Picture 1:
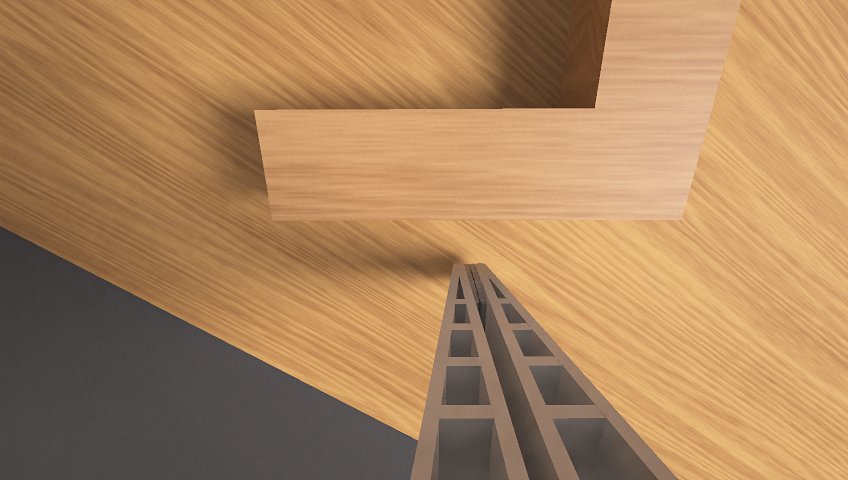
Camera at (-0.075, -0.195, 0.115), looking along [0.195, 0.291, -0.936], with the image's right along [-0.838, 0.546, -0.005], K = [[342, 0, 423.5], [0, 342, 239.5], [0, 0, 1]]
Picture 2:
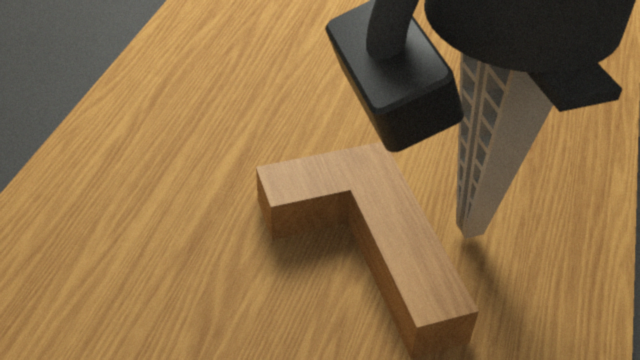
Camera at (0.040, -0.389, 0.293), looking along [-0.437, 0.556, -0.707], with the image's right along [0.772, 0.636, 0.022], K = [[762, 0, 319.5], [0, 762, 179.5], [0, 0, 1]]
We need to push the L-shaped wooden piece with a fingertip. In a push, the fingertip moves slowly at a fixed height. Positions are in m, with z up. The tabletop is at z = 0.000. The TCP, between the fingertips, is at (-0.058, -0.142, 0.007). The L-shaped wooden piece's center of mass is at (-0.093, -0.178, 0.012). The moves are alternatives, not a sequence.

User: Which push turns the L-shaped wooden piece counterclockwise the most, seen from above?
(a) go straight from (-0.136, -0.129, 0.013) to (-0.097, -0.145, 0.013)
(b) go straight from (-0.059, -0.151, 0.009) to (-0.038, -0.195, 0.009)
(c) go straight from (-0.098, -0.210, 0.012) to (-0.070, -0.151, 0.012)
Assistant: (c)

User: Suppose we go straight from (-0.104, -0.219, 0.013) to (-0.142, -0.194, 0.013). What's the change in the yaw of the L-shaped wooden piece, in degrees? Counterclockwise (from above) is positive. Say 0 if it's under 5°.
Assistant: -19

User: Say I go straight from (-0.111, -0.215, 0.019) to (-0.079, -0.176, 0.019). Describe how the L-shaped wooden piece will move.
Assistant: It slides, and turns counterclockwise by about 10° (seen from above).

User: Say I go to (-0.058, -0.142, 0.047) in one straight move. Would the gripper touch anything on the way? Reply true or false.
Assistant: false

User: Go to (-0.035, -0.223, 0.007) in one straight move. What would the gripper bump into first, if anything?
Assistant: The L-shaped wooden piece

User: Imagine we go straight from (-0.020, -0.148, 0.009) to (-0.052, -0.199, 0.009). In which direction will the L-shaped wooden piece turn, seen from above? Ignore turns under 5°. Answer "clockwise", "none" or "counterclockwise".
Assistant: clockwise

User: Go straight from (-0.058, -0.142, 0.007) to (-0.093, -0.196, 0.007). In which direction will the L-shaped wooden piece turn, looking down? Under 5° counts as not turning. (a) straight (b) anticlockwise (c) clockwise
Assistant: c

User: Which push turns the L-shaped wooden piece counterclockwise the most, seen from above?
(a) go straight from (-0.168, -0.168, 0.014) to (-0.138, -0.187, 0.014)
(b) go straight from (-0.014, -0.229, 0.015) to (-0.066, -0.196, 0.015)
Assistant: (a)
